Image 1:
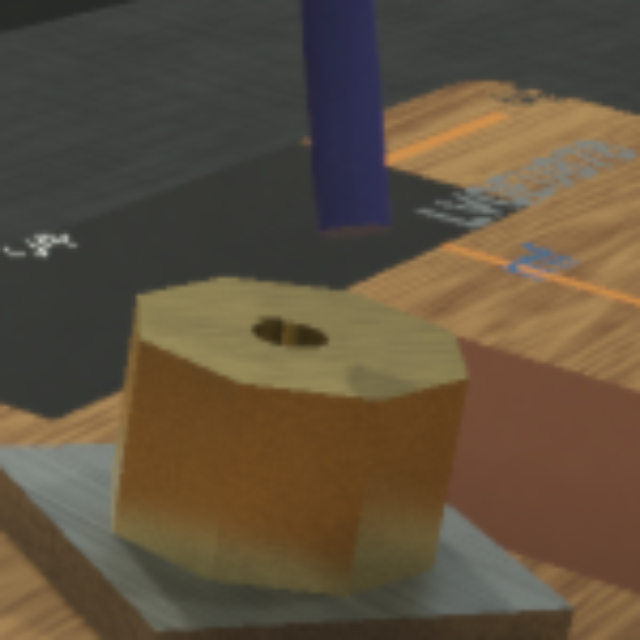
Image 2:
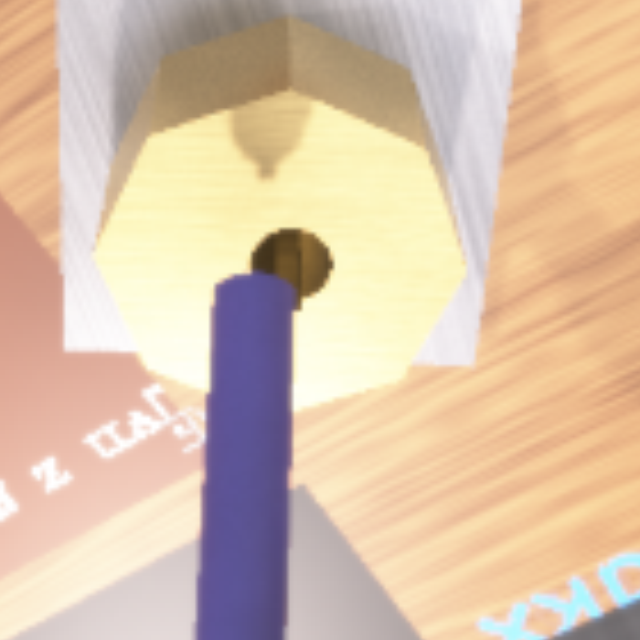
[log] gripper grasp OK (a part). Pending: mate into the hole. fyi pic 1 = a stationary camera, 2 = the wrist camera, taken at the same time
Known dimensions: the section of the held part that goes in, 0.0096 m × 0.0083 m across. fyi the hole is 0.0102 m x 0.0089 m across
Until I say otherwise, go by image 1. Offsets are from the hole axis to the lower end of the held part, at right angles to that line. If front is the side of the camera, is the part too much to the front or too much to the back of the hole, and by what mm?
Too much to the front, 1.0 mm.
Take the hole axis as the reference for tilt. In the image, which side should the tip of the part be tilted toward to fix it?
Left
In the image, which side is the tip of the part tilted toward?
Right
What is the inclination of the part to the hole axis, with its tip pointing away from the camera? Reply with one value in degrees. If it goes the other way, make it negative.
-26
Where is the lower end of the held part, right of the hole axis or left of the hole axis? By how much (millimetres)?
5.2 mm right
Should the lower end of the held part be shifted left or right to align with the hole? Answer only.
left
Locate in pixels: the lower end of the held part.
(354, 231)
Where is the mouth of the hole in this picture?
(289, 334)
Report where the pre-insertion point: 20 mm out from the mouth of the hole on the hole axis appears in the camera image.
(317, 165)
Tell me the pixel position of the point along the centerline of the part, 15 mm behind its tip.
(344, 98)
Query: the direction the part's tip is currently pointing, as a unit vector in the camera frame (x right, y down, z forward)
[0.06, 1.00, -0.06]
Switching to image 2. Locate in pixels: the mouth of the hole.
(291, 264)
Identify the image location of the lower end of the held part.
(253, 295)
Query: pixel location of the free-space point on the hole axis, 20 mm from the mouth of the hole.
(293, 360)
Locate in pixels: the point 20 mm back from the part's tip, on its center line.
(246, 474)
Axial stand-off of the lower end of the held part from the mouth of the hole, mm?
13.5 mm
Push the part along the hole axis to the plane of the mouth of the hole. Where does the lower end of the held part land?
(255, 234)
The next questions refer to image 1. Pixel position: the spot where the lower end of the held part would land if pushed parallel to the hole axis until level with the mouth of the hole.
(334, 344)
